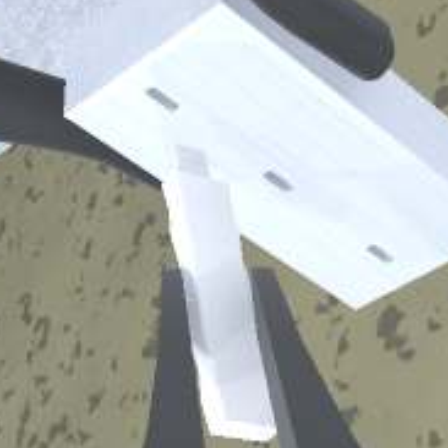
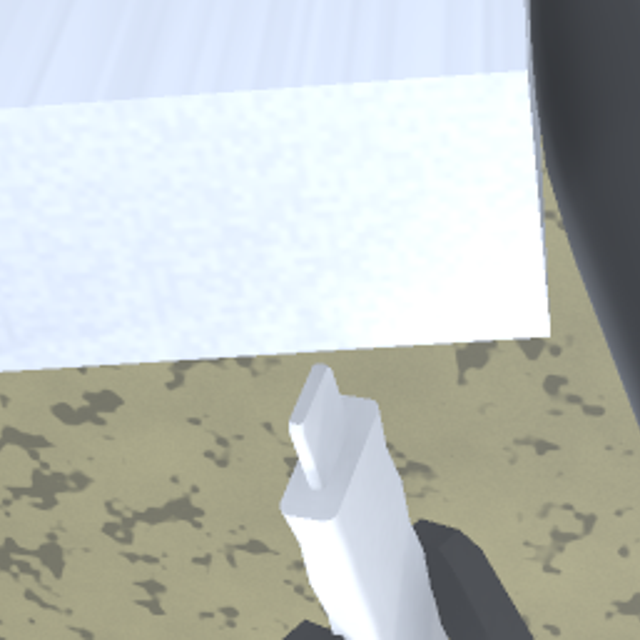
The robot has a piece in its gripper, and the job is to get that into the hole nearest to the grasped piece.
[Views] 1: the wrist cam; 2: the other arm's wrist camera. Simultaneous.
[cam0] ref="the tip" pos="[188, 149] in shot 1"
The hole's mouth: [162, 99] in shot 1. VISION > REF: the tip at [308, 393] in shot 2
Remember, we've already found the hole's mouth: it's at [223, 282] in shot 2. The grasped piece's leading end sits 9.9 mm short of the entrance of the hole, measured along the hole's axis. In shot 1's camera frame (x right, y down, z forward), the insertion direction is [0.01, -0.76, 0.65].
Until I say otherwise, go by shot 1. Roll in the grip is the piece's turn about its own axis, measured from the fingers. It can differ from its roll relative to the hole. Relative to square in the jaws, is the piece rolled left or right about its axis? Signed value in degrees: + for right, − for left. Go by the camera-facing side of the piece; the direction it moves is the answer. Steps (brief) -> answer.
Across its tip, its midline runs from [174, 146] to [202, 153]
Square in the fingers, that would run from [172, 151] to [204, 148]
So it's rolled about 28° right
Answer: 28
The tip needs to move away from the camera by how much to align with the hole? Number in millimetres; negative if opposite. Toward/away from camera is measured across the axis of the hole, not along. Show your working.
Shot 1: tip at [188, 149], hole at [162, 99]
Shot 2: tip at [308, 393], hole at [223, 282]
Let g be the gap along the axis, d the offset away from shot 1's camera, and s the offset to the right in shot 1
s ≈ 3.3 mm
In shot 1 it looks 6.5 mm out along the axis: 0.71 g + 0.7 d - 0.01 s = 6.5
In shot 2 it looks 7.1 mm out along the axis: 0.78 g - 0.56 d - 0.29 s = 7.1
Solving: g = 9.9 mm, d = -0.7 mm
Answer: 0.7
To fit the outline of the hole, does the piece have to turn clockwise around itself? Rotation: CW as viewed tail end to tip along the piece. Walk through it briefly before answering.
Across its tip, its midline runs from [174, 146] to [202, 153]
Matched to the hole, that would run from [177, 143] to [199, 156]
So it's rolled about 17° counterclockwise
Answer: Yes
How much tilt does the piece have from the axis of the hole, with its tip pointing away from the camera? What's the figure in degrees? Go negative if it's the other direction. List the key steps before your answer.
If it were straight, the piece would be seen about 48° from end-on
It's seen about 51° from end-on
Its tail end leans 51 - 48 = 3° away from the camera, so its tip points towards the camera
Answer: -3
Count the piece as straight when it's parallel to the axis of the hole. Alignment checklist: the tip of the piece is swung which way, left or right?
left
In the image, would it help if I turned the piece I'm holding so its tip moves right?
Yes
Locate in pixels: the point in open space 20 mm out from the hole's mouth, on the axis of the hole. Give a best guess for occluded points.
[163, 214]
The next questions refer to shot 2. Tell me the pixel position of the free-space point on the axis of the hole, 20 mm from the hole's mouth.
[282, 545]
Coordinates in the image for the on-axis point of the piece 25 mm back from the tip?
[392, 630]
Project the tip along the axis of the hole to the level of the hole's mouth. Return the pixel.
[281, 256]
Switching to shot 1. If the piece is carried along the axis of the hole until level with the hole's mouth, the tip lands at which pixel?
[187, 95]
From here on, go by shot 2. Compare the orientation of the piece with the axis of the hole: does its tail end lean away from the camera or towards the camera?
Away
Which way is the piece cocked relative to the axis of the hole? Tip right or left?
Left
